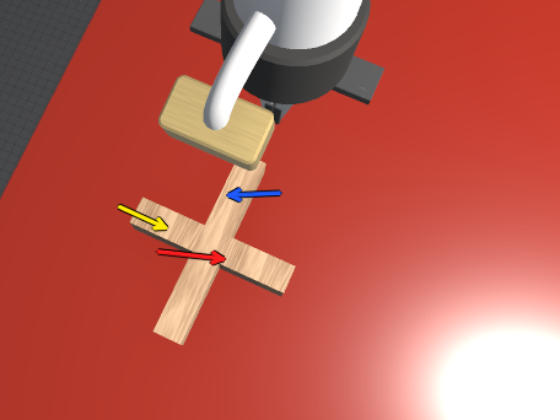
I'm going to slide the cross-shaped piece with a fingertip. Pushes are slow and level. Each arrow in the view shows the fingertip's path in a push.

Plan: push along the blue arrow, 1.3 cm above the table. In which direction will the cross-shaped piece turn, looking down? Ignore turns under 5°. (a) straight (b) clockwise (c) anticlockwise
c

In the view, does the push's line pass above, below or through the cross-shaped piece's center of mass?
Above it

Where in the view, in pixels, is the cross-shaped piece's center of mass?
(212, 247)

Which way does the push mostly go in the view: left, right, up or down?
left

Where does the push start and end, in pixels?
From (279, 193) to (229, 195)
